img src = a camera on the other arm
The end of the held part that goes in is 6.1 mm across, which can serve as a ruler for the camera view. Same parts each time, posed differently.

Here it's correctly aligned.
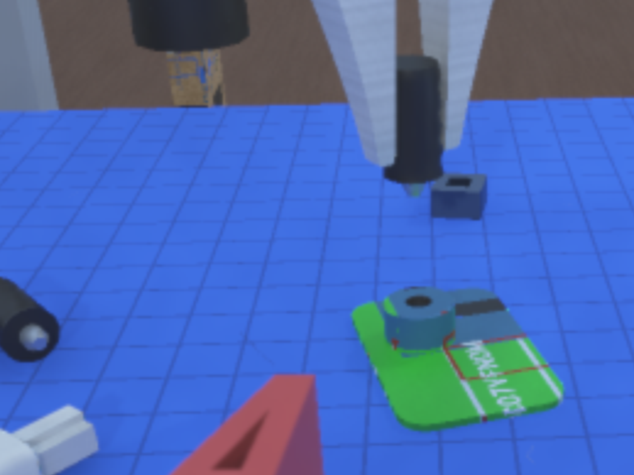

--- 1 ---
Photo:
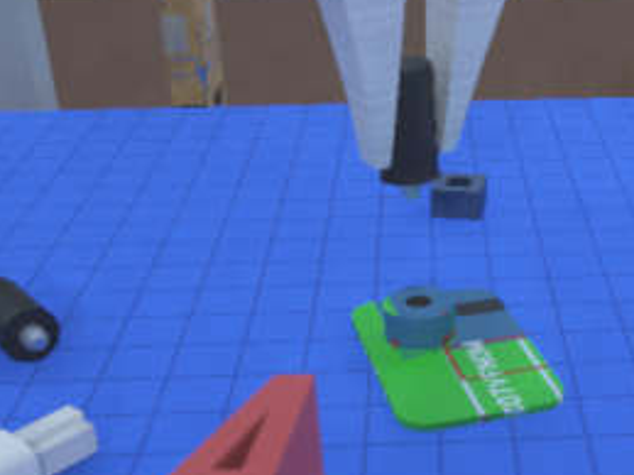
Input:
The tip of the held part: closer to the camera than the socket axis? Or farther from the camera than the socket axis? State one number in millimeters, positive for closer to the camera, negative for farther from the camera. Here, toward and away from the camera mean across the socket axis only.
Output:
2

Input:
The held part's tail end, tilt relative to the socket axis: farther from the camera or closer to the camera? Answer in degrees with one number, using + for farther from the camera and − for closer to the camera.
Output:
1

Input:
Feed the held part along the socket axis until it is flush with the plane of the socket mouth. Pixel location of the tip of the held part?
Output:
(416, 304)

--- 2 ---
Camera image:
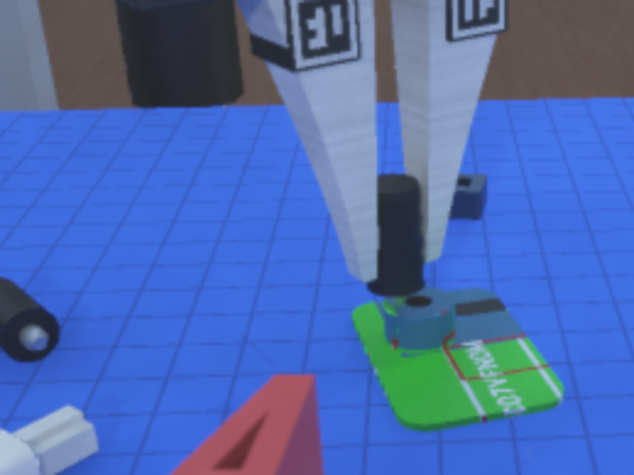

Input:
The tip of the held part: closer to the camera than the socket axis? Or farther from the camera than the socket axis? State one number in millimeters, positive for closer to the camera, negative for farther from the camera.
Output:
3

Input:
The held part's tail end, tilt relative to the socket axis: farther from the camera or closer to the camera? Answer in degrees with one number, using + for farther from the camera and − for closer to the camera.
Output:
0

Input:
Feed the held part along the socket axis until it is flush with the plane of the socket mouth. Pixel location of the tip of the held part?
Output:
(397, 307)

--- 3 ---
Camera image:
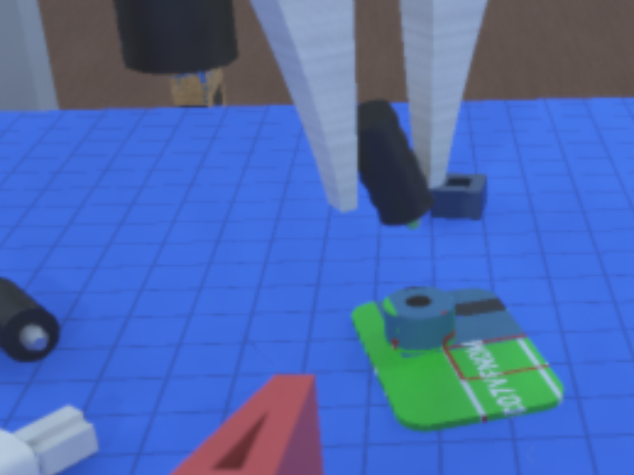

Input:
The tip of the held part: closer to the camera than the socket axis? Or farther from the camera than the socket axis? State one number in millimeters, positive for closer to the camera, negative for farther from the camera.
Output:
-3

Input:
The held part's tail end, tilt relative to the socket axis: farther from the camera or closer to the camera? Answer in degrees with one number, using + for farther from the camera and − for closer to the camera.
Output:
-10

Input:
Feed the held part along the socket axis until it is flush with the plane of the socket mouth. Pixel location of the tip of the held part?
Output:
(417, 296)

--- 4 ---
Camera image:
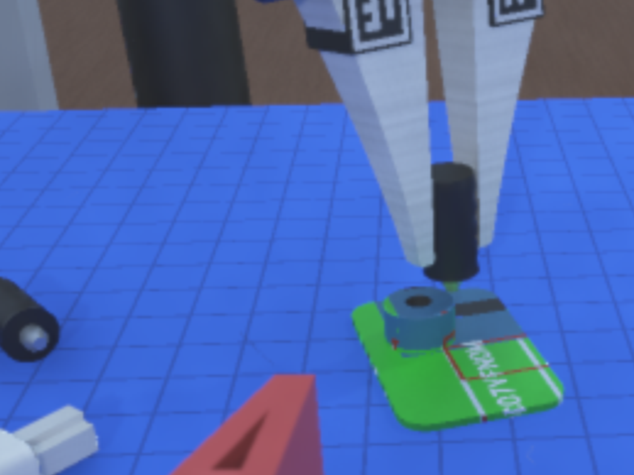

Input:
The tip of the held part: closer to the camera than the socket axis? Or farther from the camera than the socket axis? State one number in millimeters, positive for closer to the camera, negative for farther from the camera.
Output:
-6

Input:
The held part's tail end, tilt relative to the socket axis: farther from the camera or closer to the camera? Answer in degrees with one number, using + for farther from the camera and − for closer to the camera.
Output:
-1

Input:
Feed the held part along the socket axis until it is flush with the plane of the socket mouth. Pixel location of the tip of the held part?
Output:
(452, 289)

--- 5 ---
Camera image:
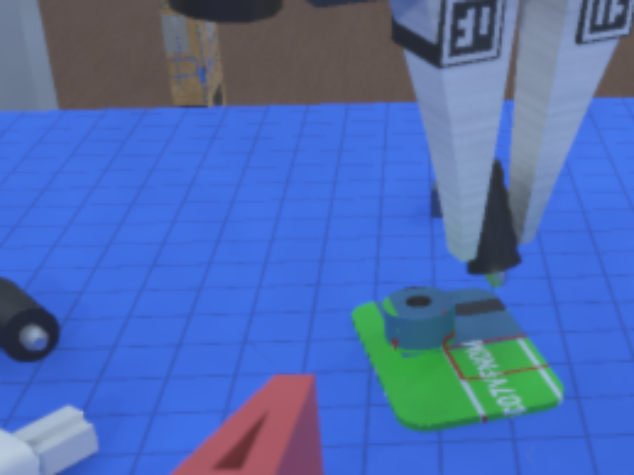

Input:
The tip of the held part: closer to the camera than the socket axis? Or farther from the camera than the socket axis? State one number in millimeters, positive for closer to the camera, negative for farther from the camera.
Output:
-6

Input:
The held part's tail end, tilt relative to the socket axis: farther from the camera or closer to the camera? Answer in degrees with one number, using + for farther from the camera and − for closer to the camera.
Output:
10

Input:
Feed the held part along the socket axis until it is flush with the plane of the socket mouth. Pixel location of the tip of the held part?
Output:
(498, 289)
